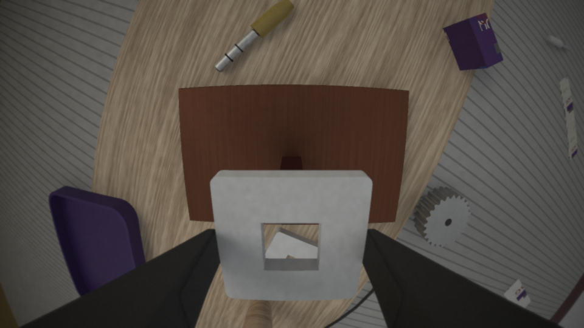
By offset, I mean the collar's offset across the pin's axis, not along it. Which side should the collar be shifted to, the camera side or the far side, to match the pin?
The camera side, 6 mm.
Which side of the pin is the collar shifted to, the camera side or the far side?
The far side, 6 mm.
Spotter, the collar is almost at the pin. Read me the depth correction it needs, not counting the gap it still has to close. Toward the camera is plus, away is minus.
+6 mm
